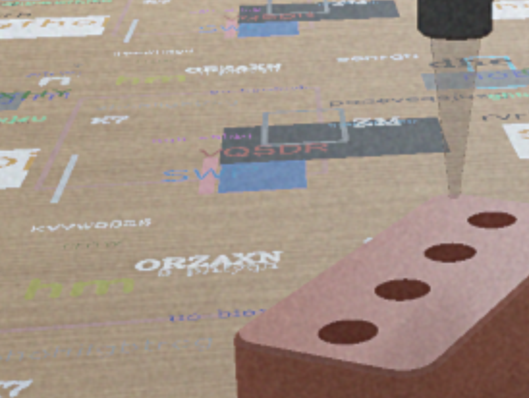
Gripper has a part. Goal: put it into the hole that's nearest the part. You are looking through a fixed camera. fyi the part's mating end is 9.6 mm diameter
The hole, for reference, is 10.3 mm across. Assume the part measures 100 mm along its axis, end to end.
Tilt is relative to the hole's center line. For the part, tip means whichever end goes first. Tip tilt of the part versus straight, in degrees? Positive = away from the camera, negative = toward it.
-3.6°
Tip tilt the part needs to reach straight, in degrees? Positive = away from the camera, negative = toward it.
+3.6°
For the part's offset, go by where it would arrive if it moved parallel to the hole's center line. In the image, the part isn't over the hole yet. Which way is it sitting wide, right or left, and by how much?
Right, 1.0 mm
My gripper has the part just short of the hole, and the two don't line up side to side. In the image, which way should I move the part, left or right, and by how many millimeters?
Left, 1.0 mm
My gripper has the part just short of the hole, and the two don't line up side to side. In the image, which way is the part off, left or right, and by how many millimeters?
Right, 1.0 mm
